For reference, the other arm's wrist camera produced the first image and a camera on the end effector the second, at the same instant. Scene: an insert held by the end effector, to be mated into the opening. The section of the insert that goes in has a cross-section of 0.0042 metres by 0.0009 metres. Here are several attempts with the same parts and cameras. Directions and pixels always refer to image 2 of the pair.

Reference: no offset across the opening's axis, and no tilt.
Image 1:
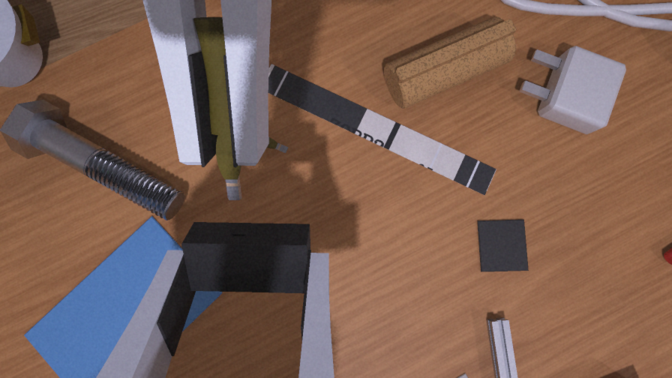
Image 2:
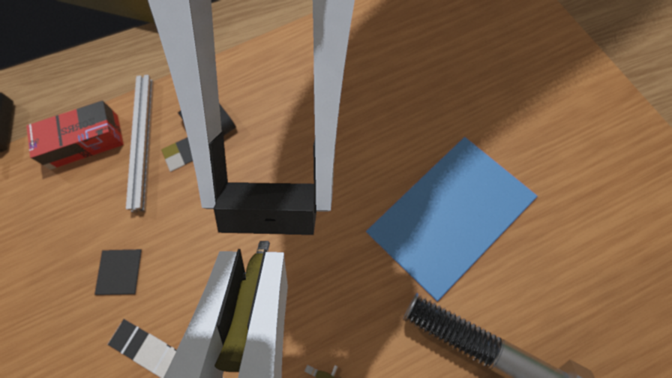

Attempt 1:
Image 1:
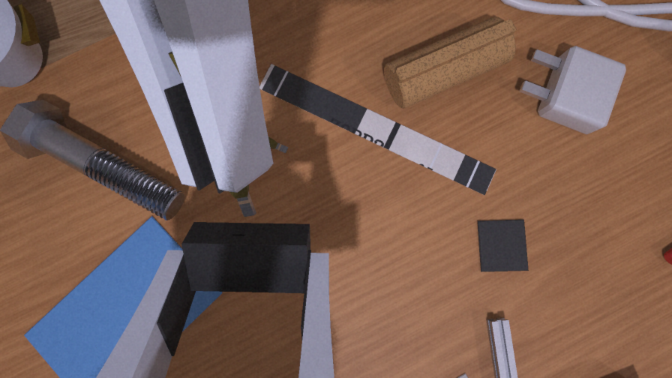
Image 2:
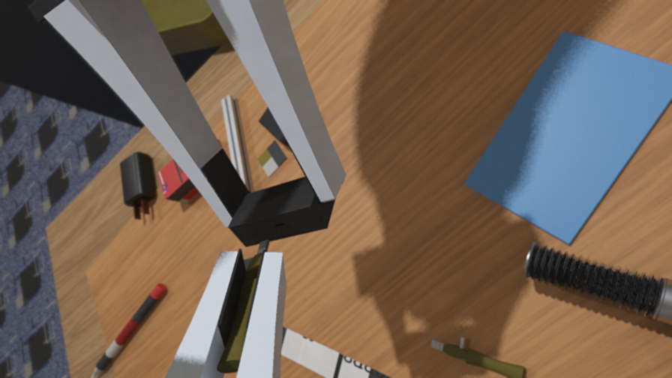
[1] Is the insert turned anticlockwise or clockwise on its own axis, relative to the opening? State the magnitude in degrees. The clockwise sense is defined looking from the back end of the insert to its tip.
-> 0°

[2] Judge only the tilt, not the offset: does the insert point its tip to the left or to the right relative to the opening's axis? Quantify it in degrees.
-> 5° left

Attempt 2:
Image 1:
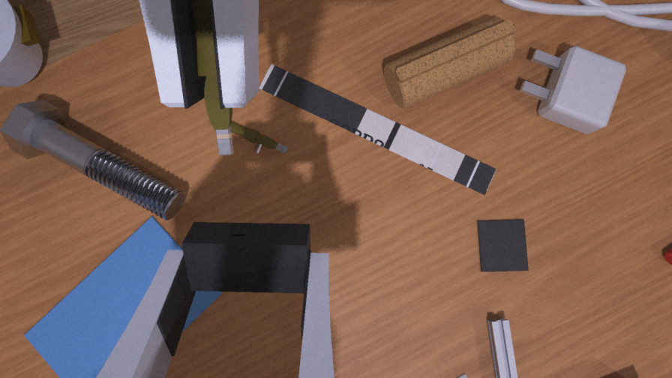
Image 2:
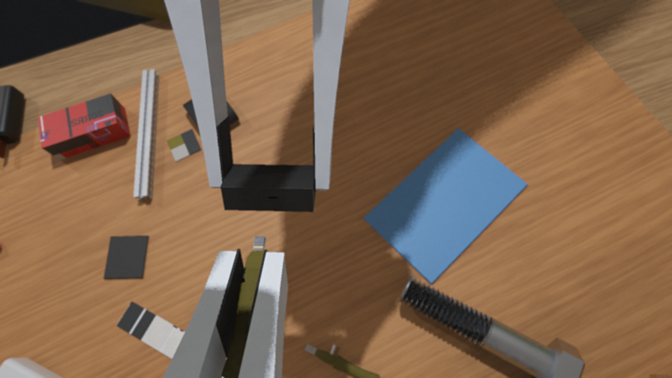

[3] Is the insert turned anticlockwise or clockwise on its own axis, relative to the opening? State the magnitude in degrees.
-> 0°

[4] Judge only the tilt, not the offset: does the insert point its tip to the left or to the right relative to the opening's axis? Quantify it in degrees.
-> 5° left
